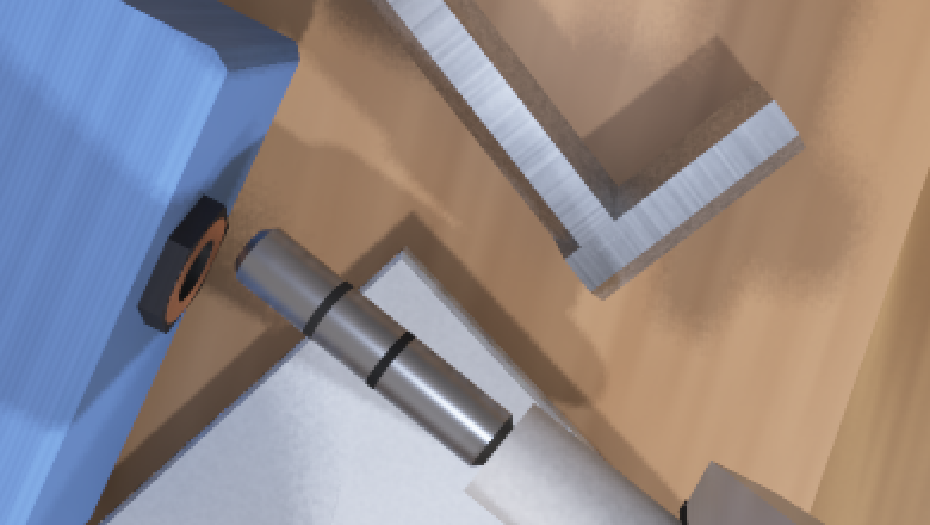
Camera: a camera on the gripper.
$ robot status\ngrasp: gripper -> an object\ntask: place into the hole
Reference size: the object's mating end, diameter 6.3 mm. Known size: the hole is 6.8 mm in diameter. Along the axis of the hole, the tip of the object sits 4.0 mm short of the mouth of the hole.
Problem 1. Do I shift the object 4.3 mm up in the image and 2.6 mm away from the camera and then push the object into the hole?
No. That move goes the wrong way. Tilt the object's tail end 12° up in the image and 5° away from the camera, pivoting on its tip. Shift the object 4.3 mm down in the image and 2.6 mm away from the camera. Then push it straight in.
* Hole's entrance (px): (195, 270)
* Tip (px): (251, 247)
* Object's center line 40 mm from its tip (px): (581, 513)
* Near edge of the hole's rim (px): (189, 268)
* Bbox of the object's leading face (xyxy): [234, 229, 266, 266]
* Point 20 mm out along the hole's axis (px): (384, 363)
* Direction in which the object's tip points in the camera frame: [-0.78, -0.63, 0.00]
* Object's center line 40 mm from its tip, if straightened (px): (626, 434)
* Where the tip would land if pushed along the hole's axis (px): (212, 228)
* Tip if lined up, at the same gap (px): (234, 289)
